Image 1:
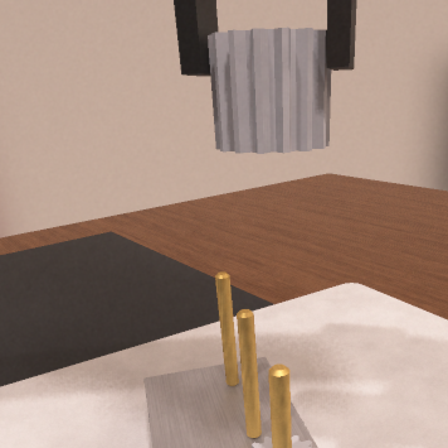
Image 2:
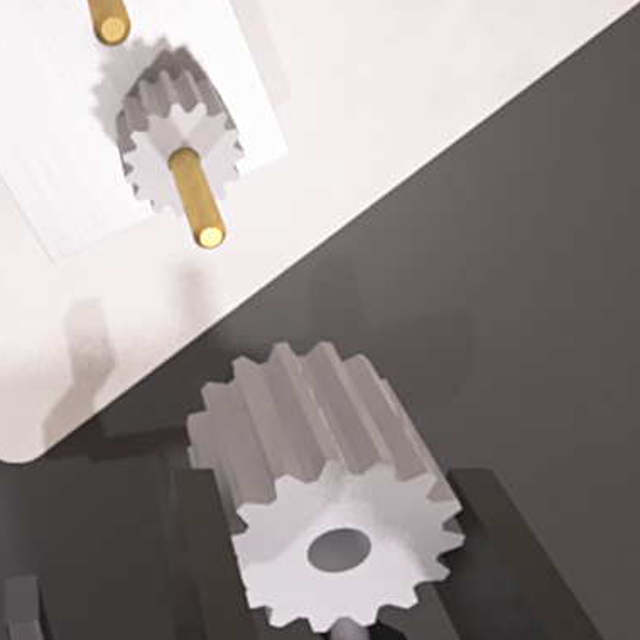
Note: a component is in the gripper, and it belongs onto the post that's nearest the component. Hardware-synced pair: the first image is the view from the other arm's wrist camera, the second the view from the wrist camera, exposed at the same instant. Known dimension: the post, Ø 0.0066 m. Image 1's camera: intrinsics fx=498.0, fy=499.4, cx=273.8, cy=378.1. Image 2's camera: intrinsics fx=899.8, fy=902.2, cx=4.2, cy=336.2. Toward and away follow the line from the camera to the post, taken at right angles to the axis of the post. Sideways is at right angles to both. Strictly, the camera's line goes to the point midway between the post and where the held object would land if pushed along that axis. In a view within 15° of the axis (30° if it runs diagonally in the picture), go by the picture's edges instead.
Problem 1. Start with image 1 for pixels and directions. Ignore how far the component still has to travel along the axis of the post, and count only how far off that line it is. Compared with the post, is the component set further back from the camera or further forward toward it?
Further back
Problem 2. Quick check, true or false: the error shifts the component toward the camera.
False
